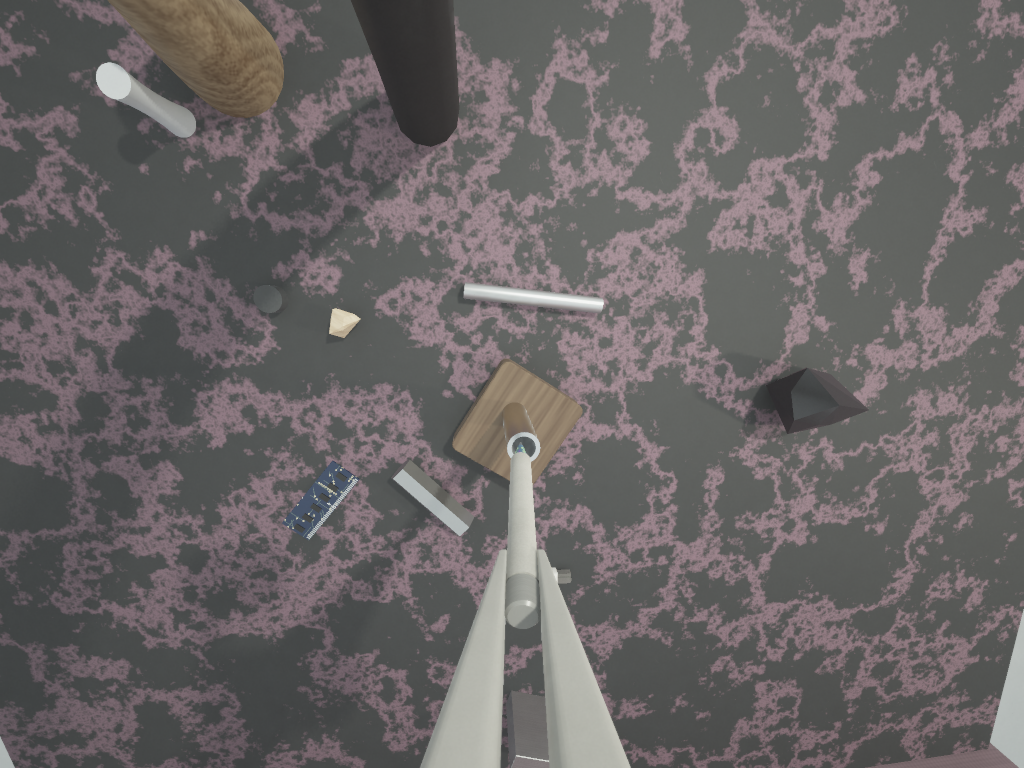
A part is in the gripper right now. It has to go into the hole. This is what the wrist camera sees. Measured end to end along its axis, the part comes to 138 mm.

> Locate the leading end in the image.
(520, 442)

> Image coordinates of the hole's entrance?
(523, 448)

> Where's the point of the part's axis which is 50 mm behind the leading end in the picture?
(520, 481)

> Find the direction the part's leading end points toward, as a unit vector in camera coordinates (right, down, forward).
[0.01, -0.29, 0.96]

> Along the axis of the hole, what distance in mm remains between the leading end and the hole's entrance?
5.3 mm

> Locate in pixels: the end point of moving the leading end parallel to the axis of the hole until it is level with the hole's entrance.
(519, 440)

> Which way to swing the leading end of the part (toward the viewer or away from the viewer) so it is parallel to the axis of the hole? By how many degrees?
Away, 3.1 degrees

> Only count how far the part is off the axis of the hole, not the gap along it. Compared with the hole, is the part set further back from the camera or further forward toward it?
Further forward

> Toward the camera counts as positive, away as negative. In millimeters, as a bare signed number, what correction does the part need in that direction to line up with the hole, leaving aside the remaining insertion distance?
-6.4

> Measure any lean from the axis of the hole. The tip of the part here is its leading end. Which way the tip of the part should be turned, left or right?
It should be turned to the left.

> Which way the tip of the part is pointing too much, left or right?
It points too much to the right.
